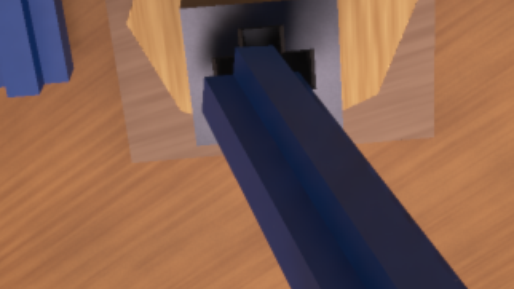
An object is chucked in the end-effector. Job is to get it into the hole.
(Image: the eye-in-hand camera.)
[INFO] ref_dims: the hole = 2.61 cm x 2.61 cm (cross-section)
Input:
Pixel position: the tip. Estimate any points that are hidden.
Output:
(250, 91)
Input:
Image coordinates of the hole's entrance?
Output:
(264, 73)
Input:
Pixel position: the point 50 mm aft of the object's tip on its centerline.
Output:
(316, 195)
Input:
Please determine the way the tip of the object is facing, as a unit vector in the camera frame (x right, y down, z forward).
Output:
[-0.29, -0.41, 0.87]
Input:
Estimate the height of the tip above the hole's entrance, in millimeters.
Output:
9.8 mm
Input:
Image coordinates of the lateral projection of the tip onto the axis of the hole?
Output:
(265, 89)
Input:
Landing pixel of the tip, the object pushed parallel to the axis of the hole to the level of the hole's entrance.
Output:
(249, 75)
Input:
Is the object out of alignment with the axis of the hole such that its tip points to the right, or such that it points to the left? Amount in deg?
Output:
left, 15°
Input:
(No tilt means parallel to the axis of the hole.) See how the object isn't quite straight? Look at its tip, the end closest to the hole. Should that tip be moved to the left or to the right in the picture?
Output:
Right
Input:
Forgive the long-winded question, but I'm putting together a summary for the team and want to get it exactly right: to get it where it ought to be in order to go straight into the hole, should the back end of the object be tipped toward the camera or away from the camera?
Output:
Toward
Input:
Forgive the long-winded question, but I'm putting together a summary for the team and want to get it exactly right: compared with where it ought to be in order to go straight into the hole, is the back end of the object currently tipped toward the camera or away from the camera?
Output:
Away
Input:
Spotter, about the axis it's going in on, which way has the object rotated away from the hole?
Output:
Clockwise
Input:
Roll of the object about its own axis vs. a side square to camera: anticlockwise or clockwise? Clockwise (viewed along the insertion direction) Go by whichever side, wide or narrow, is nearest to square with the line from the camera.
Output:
clockwise
